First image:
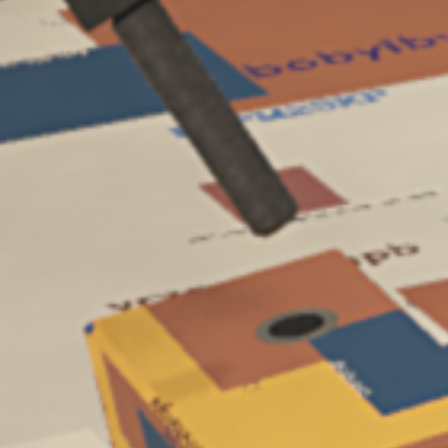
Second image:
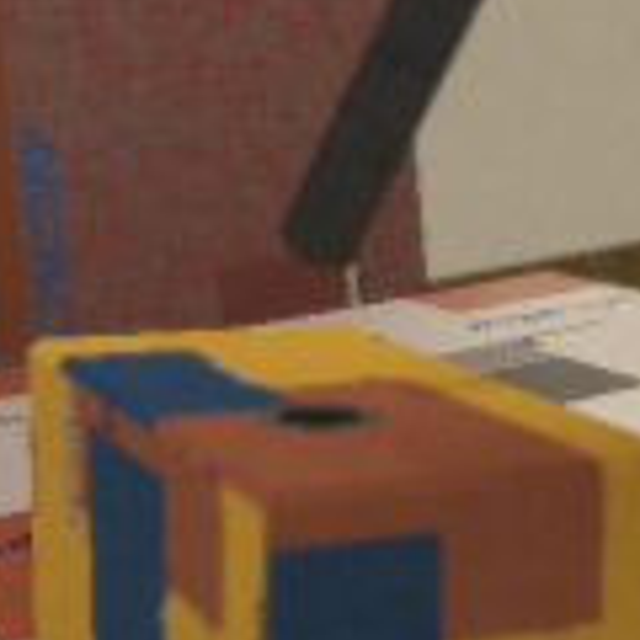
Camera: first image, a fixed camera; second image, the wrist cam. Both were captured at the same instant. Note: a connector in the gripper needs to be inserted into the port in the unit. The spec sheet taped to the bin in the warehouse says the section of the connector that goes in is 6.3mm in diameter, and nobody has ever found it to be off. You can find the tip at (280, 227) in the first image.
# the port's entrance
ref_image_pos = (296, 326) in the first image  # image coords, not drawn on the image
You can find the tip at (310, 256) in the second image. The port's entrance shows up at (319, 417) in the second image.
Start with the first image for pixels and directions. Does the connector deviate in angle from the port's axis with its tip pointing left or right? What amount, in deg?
22.6° right
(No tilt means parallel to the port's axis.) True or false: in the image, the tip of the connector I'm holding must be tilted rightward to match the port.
False
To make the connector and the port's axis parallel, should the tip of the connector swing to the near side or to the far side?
Far side
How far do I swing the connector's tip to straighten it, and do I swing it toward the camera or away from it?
14.4°, away from the camera
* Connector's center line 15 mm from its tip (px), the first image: (205, 116)
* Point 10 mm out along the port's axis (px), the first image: (279, 246)
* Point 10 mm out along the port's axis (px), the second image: (319, 288)
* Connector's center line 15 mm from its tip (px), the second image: (395, 82)
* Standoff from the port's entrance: 12.4 mm
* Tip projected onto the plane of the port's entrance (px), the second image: (310, 416)
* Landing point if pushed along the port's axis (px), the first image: (302, 326)
